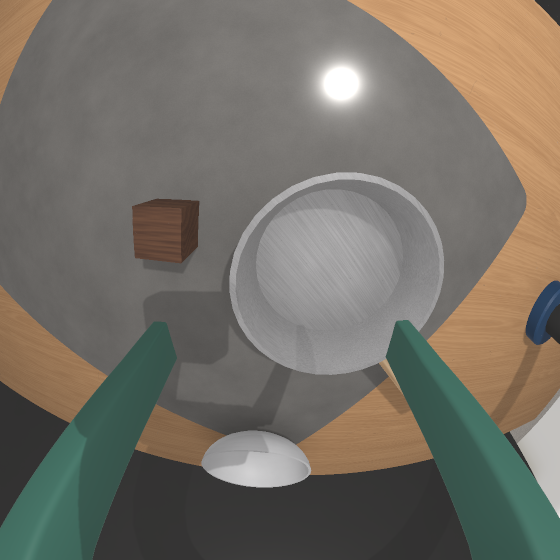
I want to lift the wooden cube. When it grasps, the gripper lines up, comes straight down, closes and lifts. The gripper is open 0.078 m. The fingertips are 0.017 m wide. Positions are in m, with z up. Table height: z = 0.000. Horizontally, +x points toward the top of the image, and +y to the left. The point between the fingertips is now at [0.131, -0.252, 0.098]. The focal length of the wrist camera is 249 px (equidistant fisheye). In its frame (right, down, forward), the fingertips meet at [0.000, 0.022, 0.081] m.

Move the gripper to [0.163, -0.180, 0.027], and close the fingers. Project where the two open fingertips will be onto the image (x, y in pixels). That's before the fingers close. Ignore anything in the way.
[109, 222] and [221, 212]

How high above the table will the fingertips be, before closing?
0.027 m

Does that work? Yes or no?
Yes
